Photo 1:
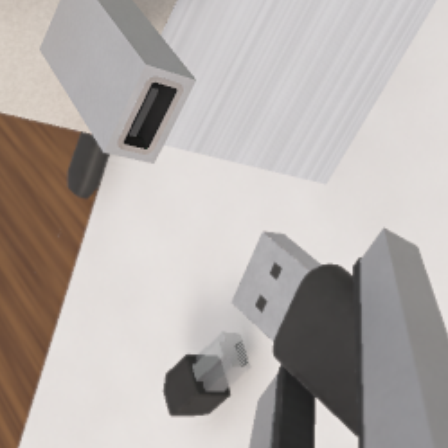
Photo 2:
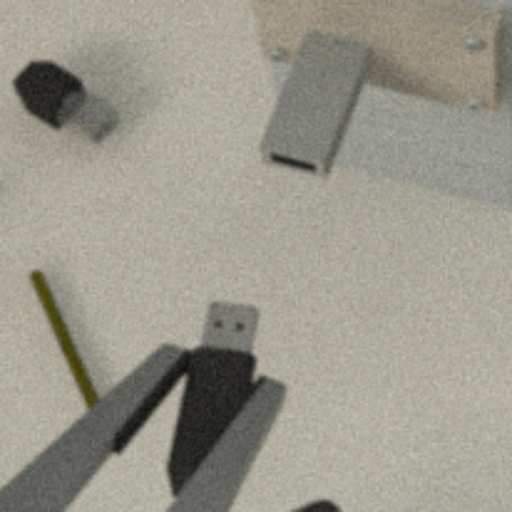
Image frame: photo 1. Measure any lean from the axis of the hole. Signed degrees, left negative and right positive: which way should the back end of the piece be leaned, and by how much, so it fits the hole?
-10°
